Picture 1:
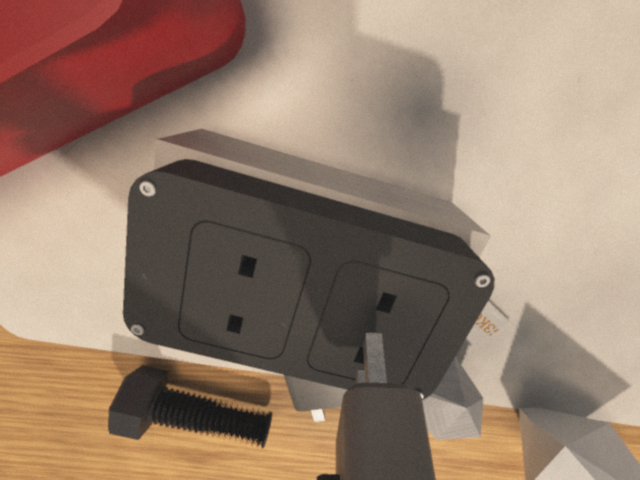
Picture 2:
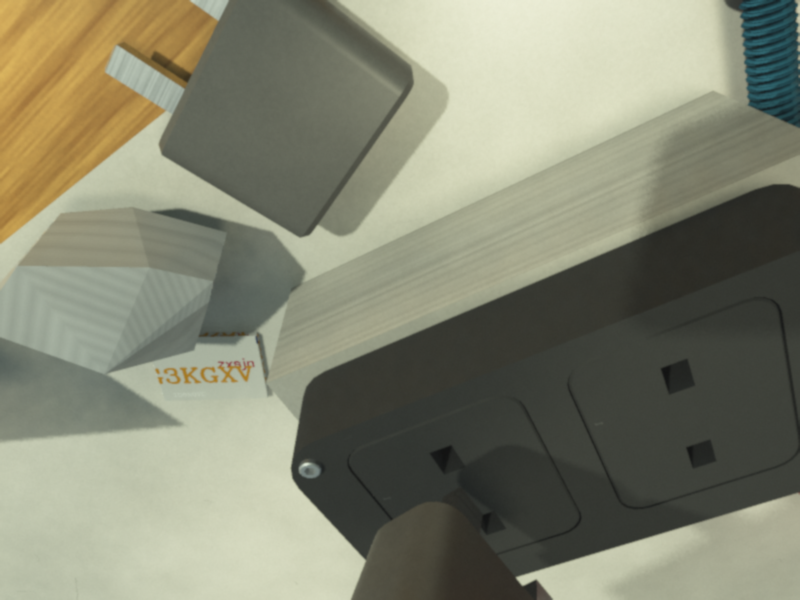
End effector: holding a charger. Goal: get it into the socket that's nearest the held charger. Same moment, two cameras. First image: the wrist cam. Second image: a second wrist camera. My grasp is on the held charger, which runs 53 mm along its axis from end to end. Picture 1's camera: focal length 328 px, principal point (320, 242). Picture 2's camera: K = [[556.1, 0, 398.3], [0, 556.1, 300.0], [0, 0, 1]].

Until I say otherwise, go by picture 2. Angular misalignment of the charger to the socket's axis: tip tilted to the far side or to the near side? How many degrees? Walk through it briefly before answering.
If it were straight, the charger would be seen about 58° from end-on
It's seen about 39° from end-on
Its rear end leans 58 - 39 = 19° to the near side, so its tip points to the far side
So: 19 deg to the far side
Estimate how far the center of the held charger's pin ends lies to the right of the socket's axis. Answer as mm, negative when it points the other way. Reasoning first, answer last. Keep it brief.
Tip at (500, 549), socket at (470, 493)
Gap along the axis ≈ 13.3 mm
Pushed straight in, it lands at (488, 487)
Its miss has a component of 19.3 px right
Scale that way ≈ 5.01 px/mm
Offset = 19.3 / 5.01 = 3.9 mm
So: 3.9
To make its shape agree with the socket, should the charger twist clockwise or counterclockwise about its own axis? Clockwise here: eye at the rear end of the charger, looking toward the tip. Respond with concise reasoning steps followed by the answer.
Across its tip, its midline runs from (491, 553) to (509, 544)
Matched to the socket, that would run from (490, 551) to (511, 546)
So it's rolled about 15° counterclockwise
So: clockwise
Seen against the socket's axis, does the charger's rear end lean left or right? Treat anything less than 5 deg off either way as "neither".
left
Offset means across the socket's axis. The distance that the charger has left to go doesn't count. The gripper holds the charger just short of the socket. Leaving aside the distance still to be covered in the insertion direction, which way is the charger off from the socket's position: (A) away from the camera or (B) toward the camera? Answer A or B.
B
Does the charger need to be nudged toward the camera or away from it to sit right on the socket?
Away from it
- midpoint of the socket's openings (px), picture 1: (374, 330)
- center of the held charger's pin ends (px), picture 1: (367, 356)
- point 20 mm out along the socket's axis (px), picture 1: (383, 378)
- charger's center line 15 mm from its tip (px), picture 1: (371, 413)
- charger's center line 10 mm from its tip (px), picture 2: (497, 591)
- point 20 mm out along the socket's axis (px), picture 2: (485, 590)
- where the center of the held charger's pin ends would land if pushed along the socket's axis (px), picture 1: (363, 326)
